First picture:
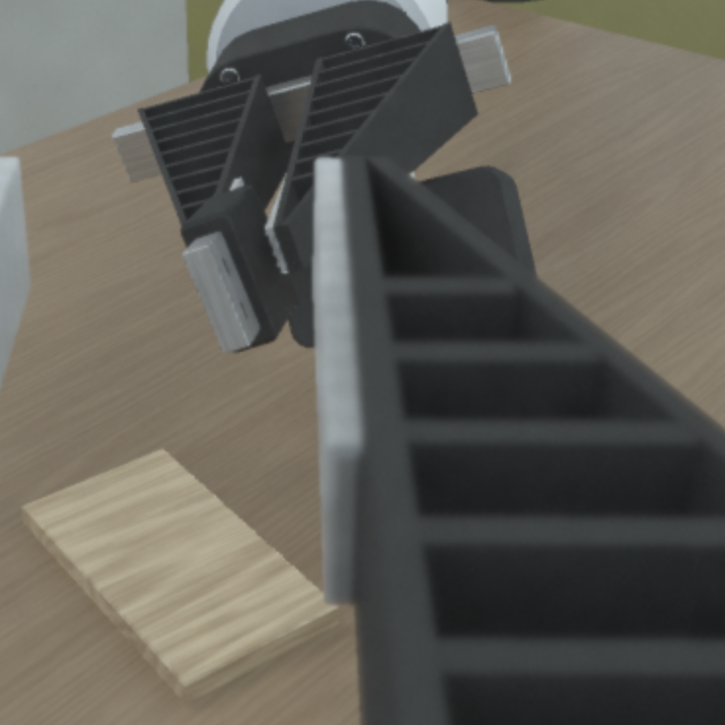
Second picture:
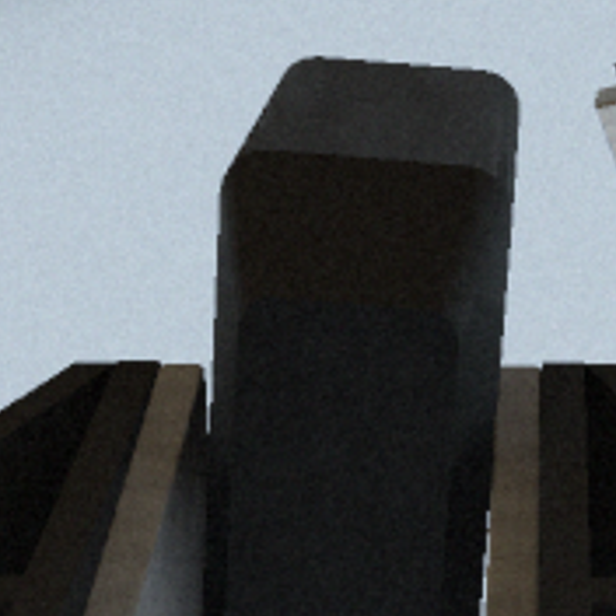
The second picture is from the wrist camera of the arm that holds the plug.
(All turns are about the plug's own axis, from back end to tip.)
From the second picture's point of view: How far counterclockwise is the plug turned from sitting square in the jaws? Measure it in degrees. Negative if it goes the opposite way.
-4
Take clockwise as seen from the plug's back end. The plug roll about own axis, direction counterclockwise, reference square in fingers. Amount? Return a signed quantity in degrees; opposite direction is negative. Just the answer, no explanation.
-4
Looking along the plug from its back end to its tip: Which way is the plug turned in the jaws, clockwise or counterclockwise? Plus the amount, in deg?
clockwise, 4 degrees
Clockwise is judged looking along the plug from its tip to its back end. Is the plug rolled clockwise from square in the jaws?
no
